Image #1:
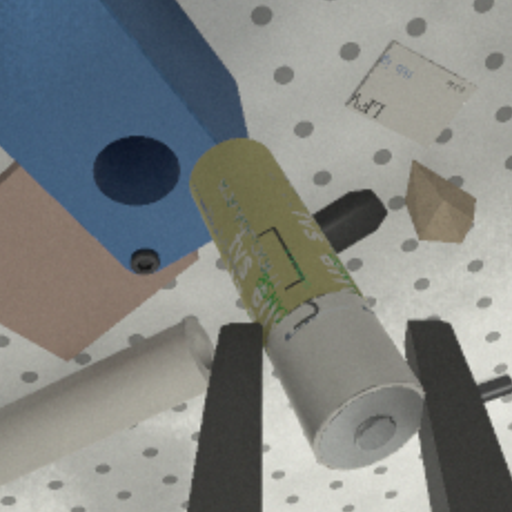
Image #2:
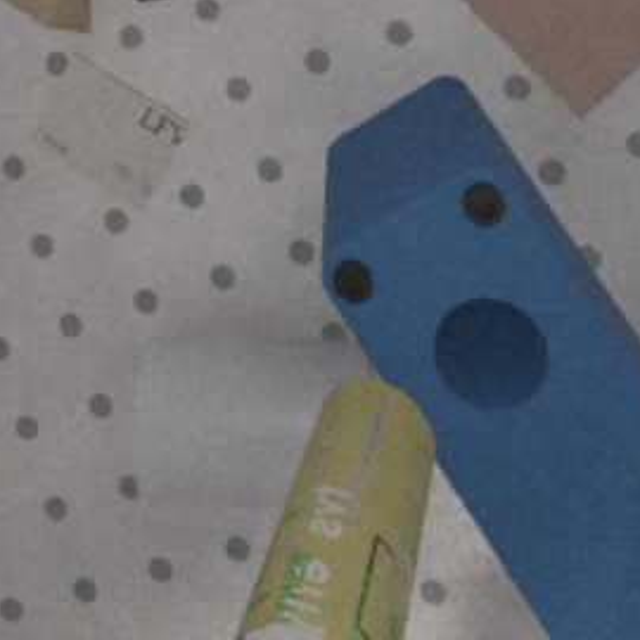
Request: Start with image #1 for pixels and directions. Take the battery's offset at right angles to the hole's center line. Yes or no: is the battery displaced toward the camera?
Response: Yes
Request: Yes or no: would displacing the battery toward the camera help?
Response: No
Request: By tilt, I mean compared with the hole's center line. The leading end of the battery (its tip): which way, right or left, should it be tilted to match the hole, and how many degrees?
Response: Right, 12.0°
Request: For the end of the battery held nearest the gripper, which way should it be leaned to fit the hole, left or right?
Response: left
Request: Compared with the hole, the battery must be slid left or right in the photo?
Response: Left
